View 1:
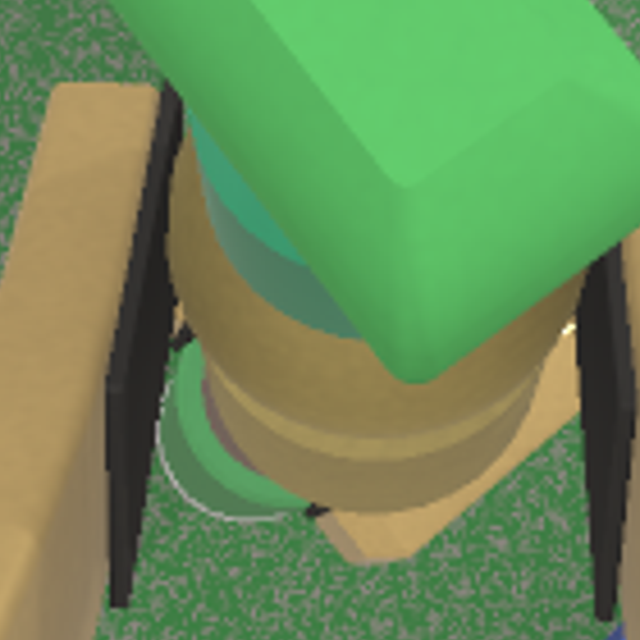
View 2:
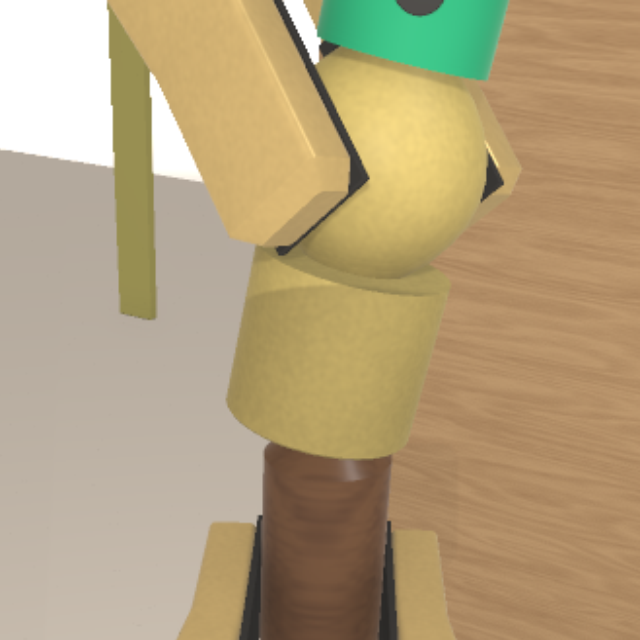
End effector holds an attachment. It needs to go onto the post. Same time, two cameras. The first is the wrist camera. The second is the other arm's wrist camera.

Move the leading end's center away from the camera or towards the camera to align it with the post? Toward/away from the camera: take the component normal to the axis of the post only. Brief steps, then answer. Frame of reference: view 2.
Leading end at (317, 417), post at (328, 437)
Gap along the axis ≈ 2.7 mm
Pushed straight on, it lands at (316, 441)
Its miss has a component of 4.6 px towards the camera
Scale that way ≈ 3.62 px/mm
Offset = 4.6 / 3.62 = 1.3 mm
Final answer: Away

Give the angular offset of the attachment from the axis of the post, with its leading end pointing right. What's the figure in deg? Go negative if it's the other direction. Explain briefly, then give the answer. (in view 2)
Leading end at (317, 417)
30 mm back along its center line: (385, 130)
If it were straight, that would be at (330, 121)
The difference has a component of 54.6 px right
At about 10.59 px/mm, that's 54.6 / 10.59 = 5.2 mm
Its tail end leans asin(5.2 / 30) = 10° that way, so its leading end points left
Final answer: -10
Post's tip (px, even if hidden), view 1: (340, 347)
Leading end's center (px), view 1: (374, 347)
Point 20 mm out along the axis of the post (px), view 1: (375, 316)
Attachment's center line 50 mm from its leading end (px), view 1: (386, 68)
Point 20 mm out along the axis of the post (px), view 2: (337, 253)
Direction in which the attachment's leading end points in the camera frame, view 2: [-0.23, 0.88, 0.41]
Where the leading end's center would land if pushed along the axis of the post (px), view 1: (370, 350)

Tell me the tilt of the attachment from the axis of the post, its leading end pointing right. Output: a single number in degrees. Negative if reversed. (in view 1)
6

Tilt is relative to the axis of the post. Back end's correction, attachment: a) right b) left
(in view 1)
a

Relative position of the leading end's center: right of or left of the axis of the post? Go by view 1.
Right

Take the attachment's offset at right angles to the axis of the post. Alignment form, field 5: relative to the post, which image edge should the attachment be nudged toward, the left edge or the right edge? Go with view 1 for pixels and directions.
Left edge
